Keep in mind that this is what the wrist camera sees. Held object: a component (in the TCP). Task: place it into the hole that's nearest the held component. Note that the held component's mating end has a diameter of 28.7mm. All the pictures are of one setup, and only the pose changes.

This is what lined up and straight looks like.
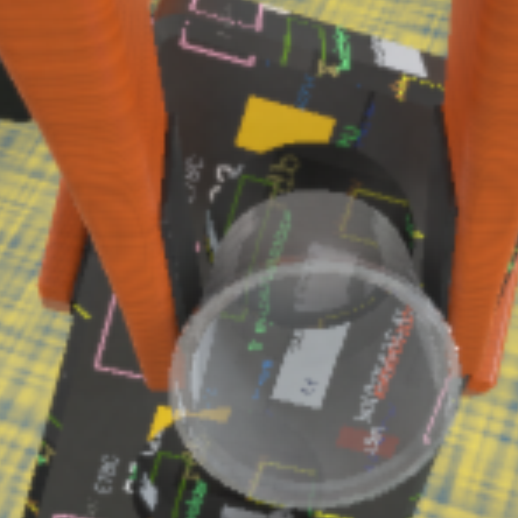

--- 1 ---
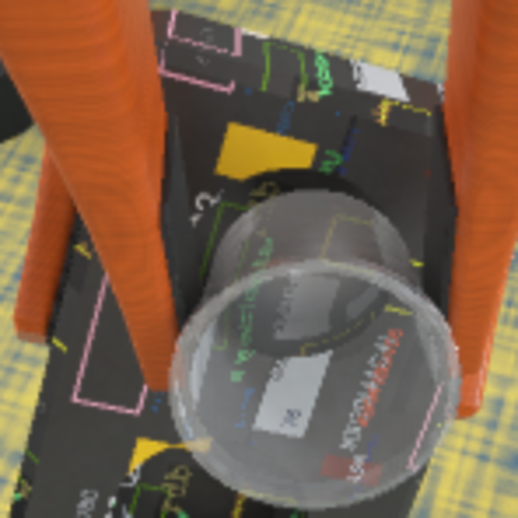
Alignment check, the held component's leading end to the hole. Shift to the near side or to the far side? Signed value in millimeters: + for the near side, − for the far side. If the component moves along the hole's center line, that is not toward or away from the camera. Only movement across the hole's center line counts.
-2.4
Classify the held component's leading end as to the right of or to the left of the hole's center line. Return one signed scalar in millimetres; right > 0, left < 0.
2.7
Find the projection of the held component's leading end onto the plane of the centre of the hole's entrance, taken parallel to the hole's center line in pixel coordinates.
x=309, y=250
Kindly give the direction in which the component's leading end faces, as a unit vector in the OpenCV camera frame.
[-0.09, -0.40, 0.91]

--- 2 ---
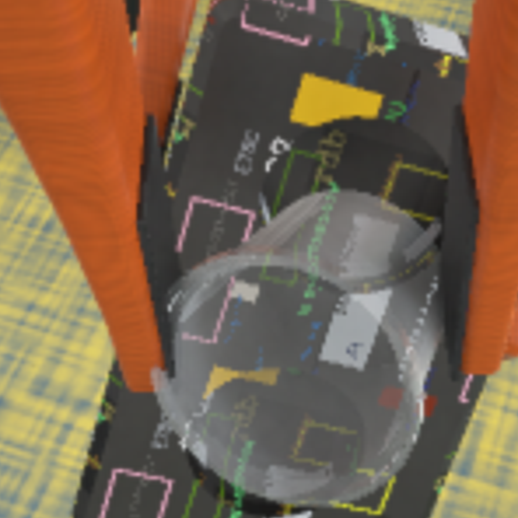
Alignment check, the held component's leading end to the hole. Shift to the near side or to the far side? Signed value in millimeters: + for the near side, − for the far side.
-1.1
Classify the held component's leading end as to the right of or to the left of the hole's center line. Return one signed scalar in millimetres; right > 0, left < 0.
-2.1
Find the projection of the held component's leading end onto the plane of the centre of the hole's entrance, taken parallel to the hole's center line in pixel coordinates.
x=344, y=203
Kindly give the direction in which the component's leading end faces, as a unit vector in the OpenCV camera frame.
[0.27, -0.38, 0.89]

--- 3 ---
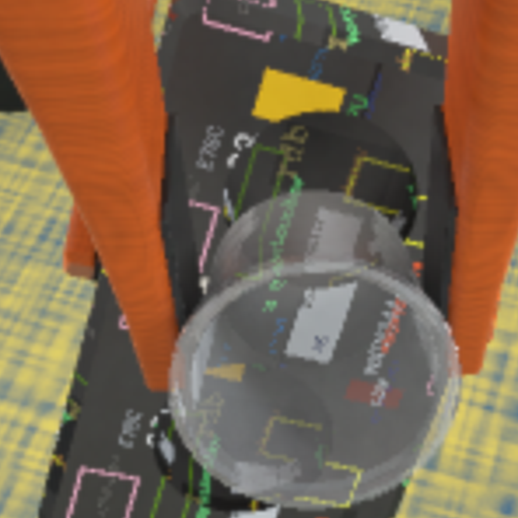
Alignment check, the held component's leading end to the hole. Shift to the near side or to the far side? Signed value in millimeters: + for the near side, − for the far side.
-0.8
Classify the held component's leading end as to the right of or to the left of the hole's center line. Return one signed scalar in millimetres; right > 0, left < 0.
-3.0
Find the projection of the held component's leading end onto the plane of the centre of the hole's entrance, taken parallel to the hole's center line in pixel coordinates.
x=303, y=200
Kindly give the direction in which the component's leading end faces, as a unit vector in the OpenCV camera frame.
[-0.09, -0.40, 0.91]
